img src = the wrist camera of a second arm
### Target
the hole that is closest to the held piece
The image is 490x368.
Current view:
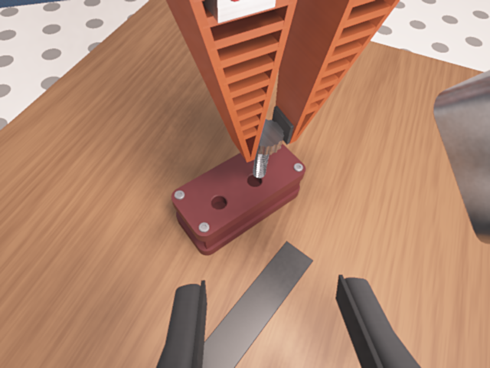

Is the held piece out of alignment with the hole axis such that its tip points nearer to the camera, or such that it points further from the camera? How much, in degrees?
Further, 2°

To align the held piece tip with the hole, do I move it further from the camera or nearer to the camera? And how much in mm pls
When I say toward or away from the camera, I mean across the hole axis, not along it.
Nearer, 0.5 mm

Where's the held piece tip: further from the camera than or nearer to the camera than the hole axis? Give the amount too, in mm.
Further, 0.5 mm

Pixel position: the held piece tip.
(259, 172)

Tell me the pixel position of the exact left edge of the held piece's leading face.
(252, 172)

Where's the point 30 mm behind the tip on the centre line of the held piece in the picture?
(264, 142)

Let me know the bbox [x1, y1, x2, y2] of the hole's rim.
[247, 173, 262, 186]

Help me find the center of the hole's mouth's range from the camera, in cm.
21.7 cm

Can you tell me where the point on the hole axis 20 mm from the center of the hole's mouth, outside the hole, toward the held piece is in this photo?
(256, 160)

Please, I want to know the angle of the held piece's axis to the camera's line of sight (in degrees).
34°

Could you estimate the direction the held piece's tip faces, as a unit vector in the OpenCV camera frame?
[-0.06, 0.52, 0.85]

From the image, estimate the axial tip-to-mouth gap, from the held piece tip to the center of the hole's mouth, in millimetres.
7.5 mm

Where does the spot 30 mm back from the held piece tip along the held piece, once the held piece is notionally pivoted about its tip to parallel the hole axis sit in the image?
(262, 141)

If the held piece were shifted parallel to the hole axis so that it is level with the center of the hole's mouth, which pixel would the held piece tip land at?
(258, 179)
